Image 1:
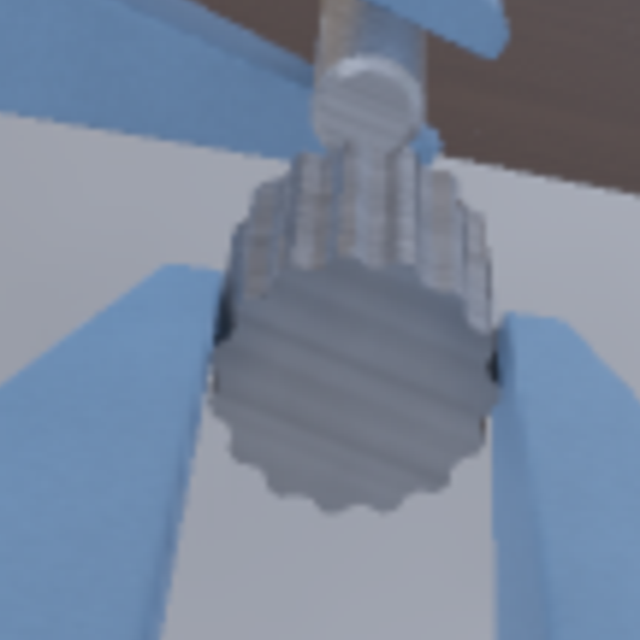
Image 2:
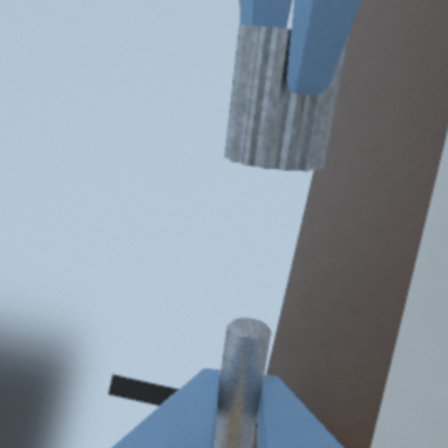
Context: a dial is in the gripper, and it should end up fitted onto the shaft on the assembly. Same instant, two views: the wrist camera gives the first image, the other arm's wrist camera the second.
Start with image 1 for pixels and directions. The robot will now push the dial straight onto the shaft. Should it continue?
Yes. It's lined up and straight, so slide it straight on.
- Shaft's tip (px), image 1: [366, 114]
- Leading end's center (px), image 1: [359, 262]
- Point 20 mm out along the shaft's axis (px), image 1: [360, 223]
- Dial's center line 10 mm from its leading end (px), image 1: [355, 333]
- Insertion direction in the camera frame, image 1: [0.12, -0.47, 0.87]
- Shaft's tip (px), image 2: [249, 324]
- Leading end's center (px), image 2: [273, 161]
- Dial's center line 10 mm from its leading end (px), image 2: [284, 87]
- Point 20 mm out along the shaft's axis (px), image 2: [267, 204]
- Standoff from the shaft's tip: 26.2 mm
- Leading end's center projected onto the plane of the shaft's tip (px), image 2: [249, 324]
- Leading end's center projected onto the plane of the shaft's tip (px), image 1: [368, 114]
